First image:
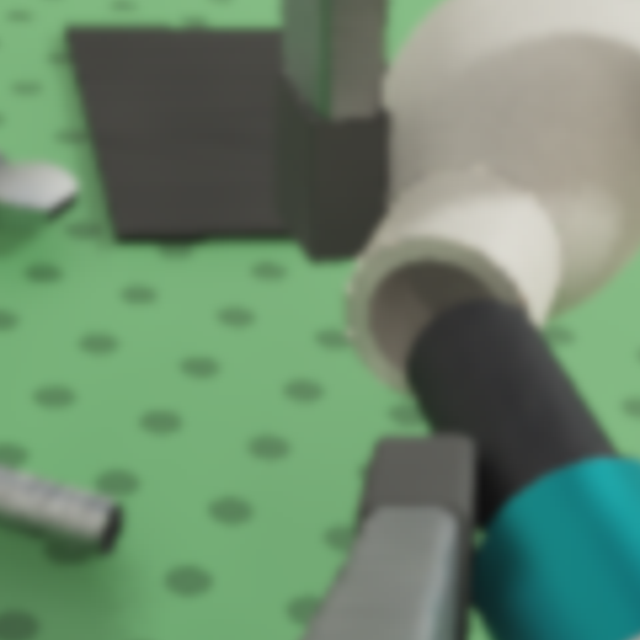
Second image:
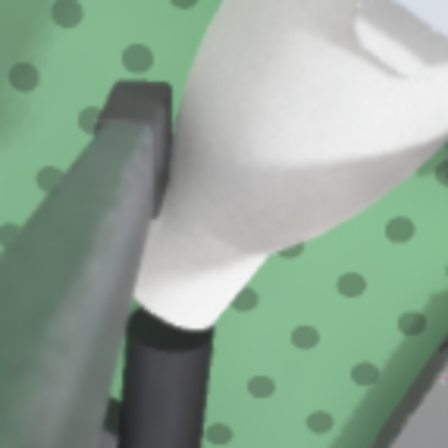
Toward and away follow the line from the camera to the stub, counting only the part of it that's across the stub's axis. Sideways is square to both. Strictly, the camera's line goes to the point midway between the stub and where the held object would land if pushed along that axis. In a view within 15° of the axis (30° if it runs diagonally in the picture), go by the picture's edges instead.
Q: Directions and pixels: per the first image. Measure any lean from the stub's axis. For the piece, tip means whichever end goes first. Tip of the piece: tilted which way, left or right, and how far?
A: 26° to the left
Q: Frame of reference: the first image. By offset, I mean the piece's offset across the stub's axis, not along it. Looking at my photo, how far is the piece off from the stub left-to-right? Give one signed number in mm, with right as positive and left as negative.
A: -1.4 mm
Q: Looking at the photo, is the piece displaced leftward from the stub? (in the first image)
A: Yes
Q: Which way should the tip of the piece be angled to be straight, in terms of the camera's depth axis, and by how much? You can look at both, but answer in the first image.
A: Away from the camera, 15°
